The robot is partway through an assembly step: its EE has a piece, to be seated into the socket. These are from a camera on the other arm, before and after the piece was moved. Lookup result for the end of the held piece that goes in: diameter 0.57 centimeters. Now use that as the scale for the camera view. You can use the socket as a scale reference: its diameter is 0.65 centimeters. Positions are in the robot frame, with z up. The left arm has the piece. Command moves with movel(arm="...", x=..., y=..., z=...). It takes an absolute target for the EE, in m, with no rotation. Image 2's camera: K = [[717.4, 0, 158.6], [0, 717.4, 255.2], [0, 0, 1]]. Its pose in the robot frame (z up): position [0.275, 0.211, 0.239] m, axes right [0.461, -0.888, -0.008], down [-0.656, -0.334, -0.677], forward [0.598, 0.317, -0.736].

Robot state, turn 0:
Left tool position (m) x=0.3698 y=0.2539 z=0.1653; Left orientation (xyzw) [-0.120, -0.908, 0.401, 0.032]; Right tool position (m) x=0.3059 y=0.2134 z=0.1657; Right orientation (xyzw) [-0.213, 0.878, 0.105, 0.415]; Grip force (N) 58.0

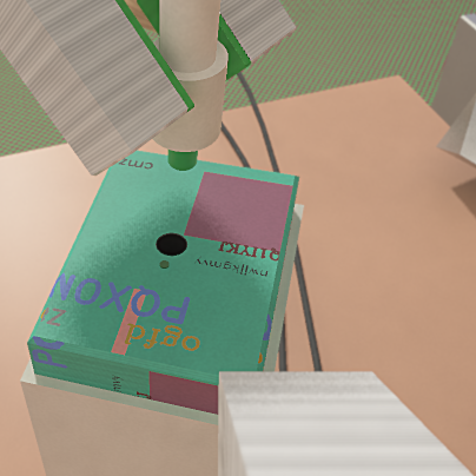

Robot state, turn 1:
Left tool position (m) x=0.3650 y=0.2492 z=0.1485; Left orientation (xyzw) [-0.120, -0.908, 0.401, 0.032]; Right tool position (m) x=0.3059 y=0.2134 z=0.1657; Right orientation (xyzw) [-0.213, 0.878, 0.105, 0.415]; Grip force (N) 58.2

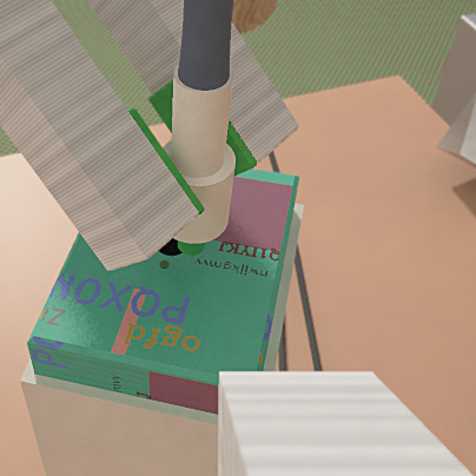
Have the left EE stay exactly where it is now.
movel(arm="left", x=0.3650, y=0.2492, z=0.1485)
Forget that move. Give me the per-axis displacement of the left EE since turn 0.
x=-0.0048 y=-0.0047 z=-0.0168
